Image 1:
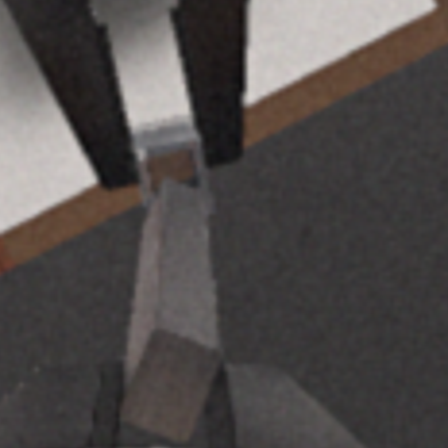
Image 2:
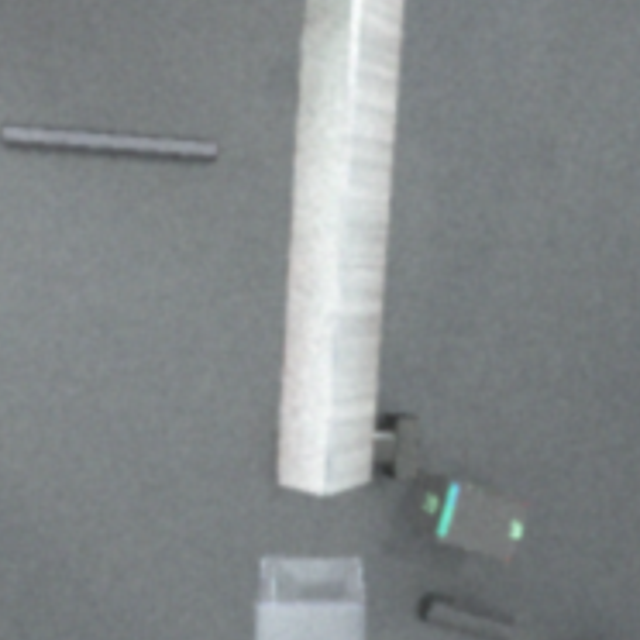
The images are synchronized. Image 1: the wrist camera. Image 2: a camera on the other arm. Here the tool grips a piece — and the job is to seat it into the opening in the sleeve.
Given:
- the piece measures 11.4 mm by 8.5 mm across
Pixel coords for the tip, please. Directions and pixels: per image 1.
(173, 212)

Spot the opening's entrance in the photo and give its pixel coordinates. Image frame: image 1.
(175, 183)

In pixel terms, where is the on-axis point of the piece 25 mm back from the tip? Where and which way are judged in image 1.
(173, 244)

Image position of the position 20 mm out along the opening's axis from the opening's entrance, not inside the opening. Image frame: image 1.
(180, 198)

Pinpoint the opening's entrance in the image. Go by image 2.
(310, 578)

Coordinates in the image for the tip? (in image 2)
(323, 481)

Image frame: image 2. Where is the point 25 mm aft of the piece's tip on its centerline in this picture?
(335, 294)

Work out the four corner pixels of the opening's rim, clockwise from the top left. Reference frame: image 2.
(274, 560), (347, 560), (350, 598), (270, 598)

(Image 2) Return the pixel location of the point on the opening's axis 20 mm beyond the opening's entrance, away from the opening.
(311, 431)

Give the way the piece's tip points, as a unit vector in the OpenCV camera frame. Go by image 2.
[-0.06, 0.99, 0.13]

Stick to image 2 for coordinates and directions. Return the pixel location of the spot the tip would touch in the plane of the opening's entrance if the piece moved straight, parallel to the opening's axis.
(323, 568)

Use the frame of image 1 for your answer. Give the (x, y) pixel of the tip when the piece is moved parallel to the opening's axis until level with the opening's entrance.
(171, 202)

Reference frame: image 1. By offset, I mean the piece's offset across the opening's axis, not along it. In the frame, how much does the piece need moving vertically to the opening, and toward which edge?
3.8 mm, toward the top edge

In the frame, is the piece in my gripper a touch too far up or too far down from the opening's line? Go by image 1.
down

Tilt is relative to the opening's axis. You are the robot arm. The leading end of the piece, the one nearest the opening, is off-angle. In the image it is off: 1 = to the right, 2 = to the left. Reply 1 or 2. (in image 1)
1

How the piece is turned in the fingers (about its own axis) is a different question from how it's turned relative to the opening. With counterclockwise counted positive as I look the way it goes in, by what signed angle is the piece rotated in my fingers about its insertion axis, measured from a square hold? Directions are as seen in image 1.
-20.5°

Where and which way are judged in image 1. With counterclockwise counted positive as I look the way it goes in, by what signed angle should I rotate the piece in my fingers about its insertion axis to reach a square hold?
20.5°

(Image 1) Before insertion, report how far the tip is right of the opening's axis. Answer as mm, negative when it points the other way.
-0.9

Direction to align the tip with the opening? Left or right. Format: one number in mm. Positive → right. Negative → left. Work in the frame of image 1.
0.9

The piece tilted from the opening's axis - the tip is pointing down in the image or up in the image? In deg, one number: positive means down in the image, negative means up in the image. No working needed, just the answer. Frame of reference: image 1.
-3.3

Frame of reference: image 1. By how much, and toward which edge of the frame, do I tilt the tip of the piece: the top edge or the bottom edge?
3.3° toward the bottom edge

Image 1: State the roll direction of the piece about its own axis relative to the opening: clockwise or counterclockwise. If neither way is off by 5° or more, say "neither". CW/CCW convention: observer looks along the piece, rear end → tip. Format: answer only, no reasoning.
clockwise

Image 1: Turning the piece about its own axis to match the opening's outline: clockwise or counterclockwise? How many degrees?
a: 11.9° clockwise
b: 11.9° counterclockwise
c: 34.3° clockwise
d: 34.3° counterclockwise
d

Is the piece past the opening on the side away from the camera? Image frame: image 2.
Yes
